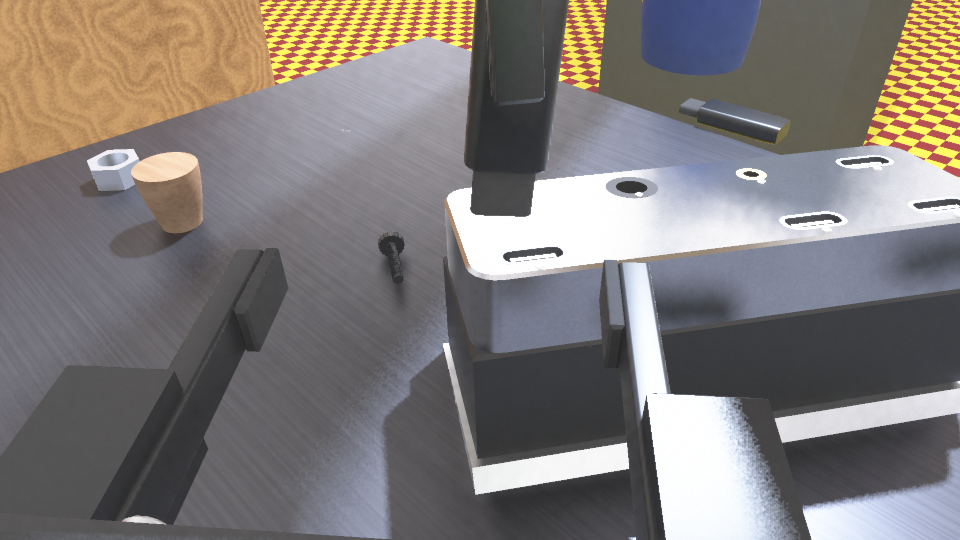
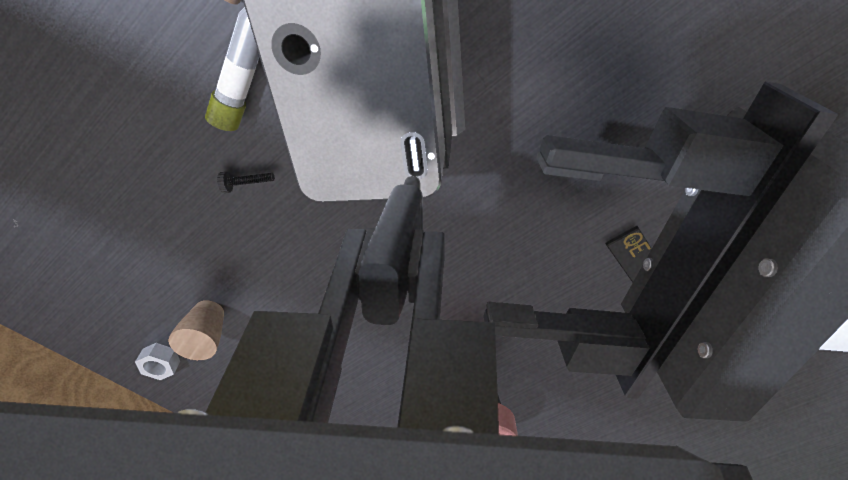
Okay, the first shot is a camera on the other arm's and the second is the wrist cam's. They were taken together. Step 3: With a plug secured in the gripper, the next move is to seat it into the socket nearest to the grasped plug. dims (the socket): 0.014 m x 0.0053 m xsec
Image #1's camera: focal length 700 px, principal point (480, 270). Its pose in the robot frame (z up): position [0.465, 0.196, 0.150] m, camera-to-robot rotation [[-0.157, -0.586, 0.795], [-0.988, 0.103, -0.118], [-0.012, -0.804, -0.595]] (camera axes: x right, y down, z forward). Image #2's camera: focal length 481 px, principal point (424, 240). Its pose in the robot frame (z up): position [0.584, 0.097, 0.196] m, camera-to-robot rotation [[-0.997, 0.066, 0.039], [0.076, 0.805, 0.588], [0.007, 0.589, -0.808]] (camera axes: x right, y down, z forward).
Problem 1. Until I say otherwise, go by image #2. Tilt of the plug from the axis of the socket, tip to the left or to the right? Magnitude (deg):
3° right

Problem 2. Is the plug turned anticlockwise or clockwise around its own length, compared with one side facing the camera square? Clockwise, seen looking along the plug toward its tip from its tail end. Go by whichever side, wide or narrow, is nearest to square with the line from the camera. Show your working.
Across its tip, its midline runs from (405, 195) to (420, 196)
Square to the camera, that would run from (405, 193) to (420, 198)
So it's rolled about 18° anticlockwise
=> Anticlockwise

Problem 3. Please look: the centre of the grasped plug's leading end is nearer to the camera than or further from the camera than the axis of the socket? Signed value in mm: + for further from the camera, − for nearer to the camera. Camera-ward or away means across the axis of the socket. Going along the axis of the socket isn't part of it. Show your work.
Image #2: tip at (413, 196), socket at (414, 156)
Image #1: tip at (500, 212), socket at (533, 254)
Let g be the gap along the axis, d the offset away from image #2's camera, and s the offset to the right in image #2
s ≈ 2.3 mm
In image #2 it looks 11.6 mm out along the axis: 0.46 g + 0.89 d - 0.01 s = 11.6
In image #1 it looks 9.1 mm out along the axis: 0.87 g + 0.03 d - 0.49 s = 9.1
Solving: g = 11.5 mm, d = 7.1 mm
=> 7.1

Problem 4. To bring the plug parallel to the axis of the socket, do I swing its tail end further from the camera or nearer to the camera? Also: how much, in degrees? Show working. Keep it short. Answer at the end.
Tip at (413, 196)
50 mm back along its center line: (379, 294)
If it were straight, that would be at (387, 313)
The difference has a component of 16.7 px nearer to the camera
At about 3.24 px/mm, that's 16.7 / 3.24 = 5.2 mm
Its tail end leans asin(5.2 / 50) = 6° that way, so its tip points further from the camera
=> 6° further

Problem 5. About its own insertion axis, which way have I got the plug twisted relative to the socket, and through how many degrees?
Clockwise, through 5 degrees.

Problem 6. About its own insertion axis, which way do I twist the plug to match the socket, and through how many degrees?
Counterclockwise, through 5 degrees.
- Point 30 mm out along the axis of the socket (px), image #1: (534, 128)
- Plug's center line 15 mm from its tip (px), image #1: (507, 146)
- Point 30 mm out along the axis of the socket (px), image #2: (401, 208)
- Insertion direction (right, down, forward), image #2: [0.09, -0.60, 0.80]
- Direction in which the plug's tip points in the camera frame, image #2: [0.12, -0.50, 0.86]
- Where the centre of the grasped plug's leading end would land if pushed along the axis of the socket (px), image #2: (417, 177)
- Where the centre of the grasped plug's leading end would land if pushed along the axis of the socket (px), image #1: (501, 258)
